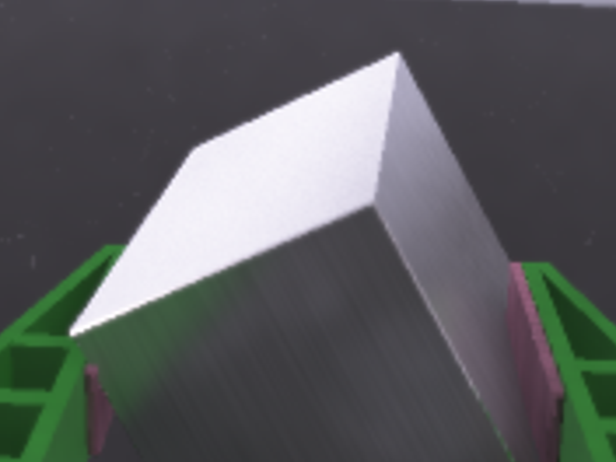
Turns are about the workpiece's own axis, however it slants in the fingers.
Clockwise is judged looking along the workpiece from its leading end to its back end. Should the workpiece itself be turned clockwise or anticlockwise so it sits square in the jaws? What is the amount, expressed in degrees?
29.3 degrees anticlockwise
